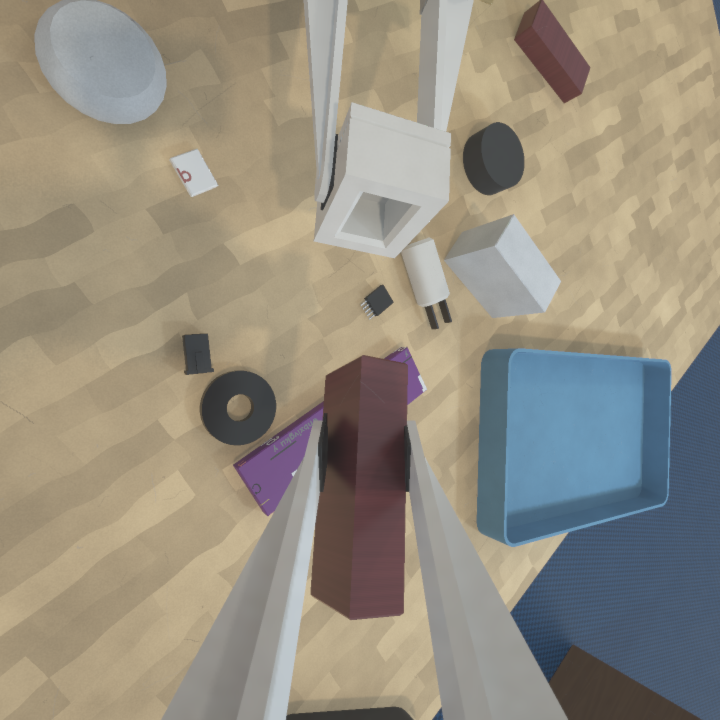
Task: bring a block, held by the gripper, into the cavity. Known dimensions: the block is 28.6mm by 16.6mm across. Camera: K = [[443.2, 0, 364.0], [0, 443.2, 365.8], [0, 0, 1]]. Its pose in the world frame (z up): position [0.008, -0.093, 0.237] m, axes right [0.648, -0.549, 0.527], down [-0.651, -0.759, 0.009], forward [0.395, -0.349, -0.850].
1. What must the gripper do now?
Tilt the block's tail end 5° to the far side, pivoting on its leading end. Twist it 9° counterclockwise, as seen from its tail end. Then push it straight in.

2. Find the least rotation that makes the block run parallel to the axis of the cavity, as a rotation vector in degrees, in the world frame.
[3, -3, 1]

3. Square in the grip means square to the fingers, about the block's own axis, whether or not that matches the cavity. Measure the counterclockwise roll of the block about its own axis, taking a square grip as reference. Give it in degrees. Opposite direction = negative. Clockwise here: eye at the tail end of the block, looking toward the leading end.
-27

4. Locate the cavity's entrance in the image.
(374, 223)

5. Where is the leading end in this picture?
(364, 368)

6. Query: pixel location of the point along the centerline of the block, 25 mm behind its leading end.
(361, 442)

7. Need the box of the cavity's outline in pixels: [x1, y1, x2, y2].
[339, 195, 413, 245]

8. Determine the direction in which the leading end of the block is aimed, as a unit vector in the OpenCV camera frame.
[0.04, -0.96, 0.28]

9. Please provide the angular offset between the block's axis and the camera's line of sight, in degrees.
74

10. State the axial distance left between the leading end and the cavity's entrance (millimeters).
54.1

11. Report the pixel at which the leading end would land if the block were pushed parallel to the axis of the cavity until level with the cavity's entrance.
(374, 223)
